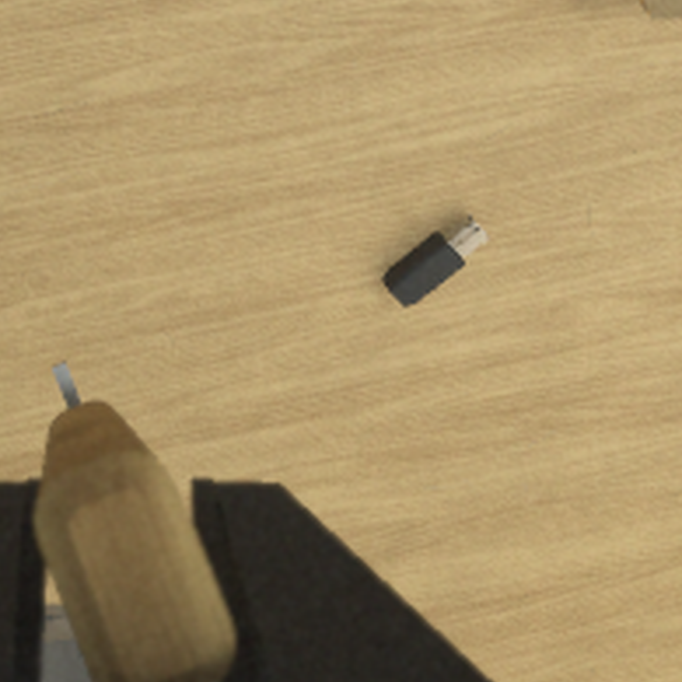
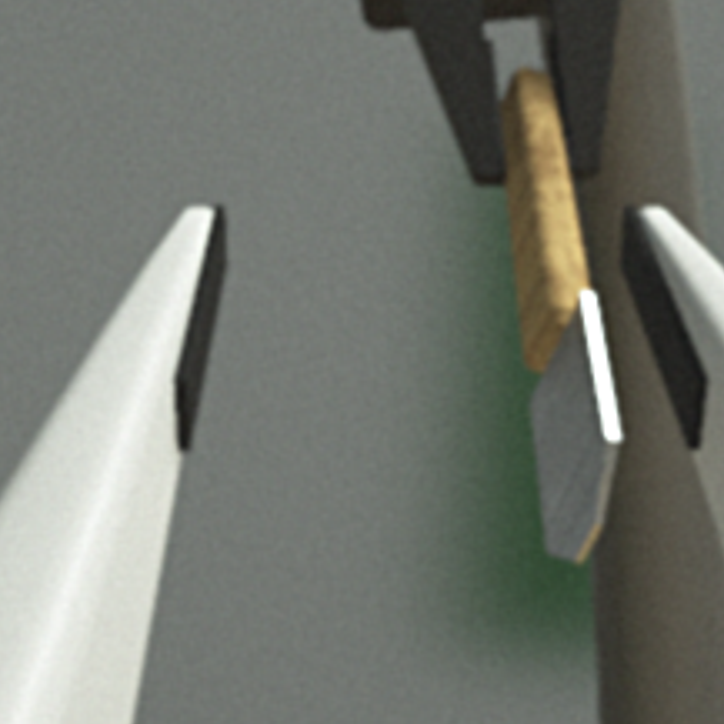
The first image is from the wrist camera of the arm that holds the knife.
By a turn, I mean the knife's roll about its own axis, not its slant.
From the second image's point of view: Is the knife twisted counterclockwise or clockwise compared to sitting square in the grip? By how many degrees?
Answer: clockwise, 22°

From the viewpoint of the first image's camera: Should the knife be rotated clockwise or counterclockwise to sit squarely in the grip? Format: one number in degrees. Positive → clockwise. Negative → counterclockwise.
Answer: +22

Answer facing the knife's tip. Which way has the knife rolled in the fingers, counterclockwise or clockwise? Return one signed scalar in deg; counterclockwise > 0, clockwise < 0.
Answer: -22

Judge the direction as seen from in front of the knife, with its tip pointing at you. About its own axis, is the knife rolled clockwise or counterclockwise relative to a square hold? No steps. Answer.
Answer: clockwise
